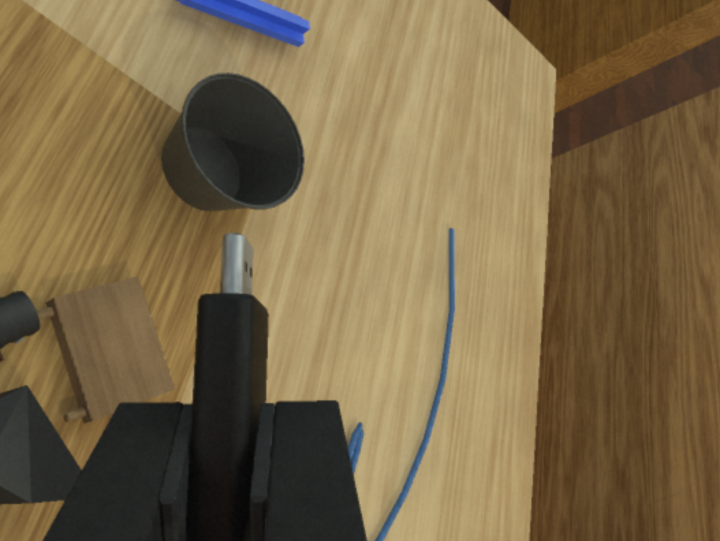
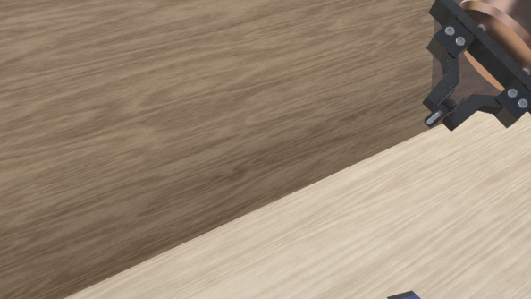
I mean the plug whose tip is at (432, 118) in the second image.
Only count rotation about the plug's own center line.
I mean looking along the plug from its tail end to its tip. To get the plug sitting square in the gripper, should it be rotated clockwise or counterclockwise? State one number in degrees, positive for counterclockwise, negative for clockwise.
-4.2
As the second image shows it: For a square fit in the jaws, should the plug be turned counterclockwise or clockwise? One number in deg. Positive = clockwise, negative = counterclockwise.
-4.2
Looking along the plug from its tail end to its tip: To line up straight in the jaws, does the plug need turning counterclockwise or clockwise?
clockwise
